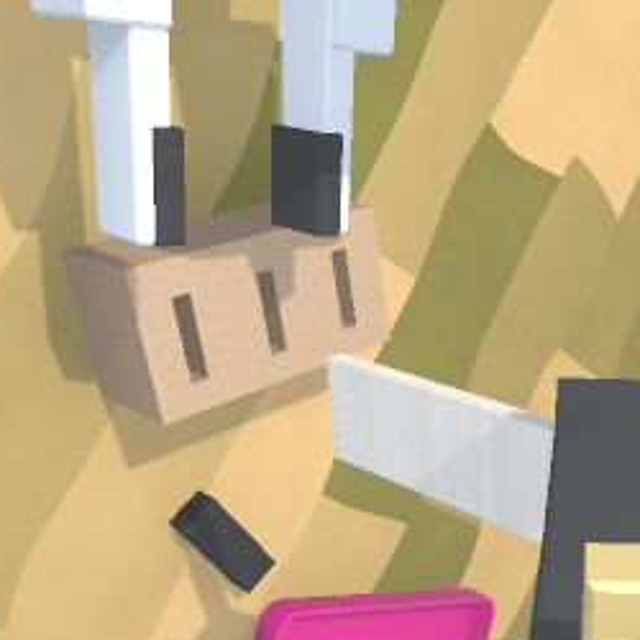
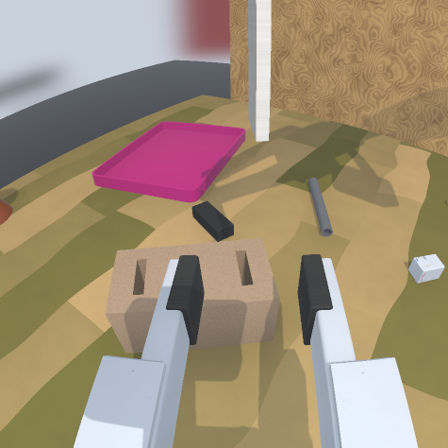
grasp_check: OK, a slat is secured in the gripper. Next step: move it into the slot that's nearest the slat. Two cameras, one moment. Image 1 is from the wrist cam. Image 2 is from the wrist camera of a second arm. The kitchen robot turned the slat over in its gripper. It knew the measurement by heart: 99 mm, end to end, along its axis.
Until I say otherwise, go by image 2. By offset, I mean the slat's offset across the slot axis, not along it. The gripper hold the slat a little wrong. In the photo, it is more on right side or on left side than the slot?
Right side
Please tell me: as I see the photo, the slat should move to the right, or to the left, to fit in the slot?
To the left
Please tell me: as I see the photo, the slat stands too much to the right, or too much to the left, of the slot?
Too much to the right
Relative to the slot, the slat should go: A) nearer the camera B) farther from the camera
A
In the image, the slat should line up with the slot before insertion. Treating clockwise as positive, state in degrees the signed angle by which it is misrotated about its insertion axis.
+4°
